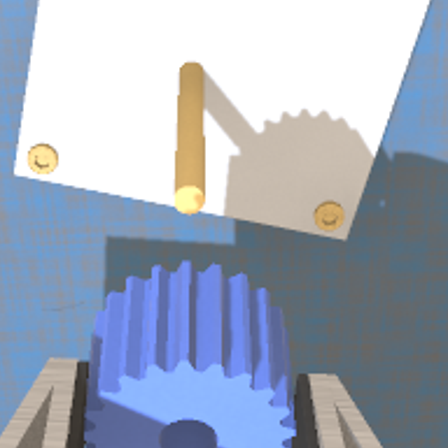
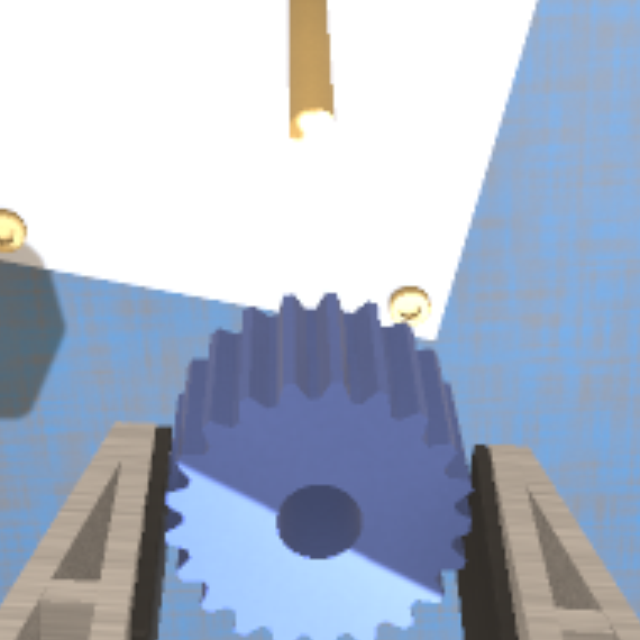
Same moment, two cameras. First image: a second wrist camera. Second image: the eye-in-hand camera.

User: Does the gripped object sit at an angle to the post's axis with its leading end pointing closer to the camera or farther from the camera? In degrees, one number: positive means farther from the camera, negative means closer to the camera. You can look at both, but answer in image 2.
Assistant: +6
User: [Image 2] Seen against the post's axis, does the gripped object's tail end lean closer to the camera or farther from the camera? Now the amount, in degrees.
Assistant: 6 deg closer
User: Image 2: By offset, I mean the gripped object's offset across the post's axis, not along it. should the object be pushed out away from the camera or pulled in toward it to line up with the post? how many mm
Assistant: pulled in toward the camera, 6.5 mm
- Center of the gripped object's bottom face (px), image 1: (189, 339)
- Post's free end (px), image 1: (189, 200)
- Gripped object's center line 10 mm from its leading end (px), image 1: (188, 394)
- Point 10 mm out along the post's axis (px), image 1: (188, 231)
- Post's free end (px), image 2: (312, 130)
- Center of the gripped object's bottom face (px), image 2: (315, 420)
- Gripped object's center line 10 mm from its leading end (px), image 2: (317, 476)
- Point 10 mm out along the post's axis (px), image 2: (314, 168)
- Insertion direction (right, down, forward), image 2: [0.00, -0.55, 0.83]
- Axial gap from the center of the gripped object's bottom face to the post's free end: 48.1 mm
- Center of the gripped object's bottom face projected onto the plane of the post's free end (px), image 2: (307, 185)
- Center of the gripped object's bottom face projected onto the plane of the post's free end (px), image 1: (192, 163)
